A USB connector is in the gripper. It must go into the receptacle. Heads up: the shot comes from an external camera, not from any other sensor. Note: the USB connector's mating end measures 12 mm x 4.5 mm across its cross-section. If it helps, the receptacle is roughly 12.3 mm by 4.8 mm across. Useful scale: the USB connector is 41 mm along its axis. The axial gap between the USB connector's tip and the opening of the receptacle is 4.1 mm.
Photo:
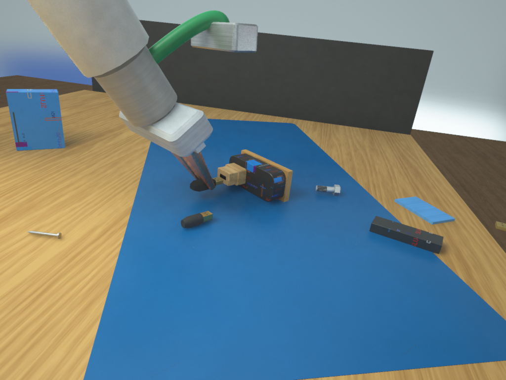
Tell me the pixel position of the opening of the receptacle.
(223, 176)
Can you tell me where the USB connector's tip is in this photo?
(220, 180)
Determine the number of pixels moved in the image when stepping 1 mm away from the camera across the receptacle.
0.5
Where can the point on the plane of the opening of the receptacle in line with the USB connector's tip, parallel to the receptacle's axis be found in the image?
(222, 179)
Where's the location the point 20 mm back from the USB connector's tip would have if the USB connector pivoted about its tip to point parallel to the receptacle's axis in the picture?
(206, 183)
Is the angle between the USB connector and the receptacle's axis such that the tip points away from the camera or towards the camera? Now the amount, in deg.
3° away
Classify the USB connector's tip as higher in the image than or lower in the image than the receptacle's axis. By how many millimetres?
3.4 mm lower
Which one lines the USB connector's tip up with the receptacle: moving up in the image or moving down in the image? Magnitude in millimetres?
3.4 mm up
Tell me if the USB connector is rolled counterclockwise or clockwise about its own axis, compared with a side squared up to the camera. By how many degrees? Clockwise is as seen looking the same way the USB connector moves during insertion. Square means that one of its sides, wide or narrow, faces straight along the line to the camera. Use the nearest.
Unclear from this view: somewhere between 39° clockwise and 2° counterclockwise. A closer look or another angle would help.
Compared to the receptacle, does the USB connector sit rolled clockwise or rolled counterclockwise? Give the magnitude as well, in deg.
Unclear from this view: probably between 20° clockwise and 22° counterclockwise. I'd look again from closer, or from another side.
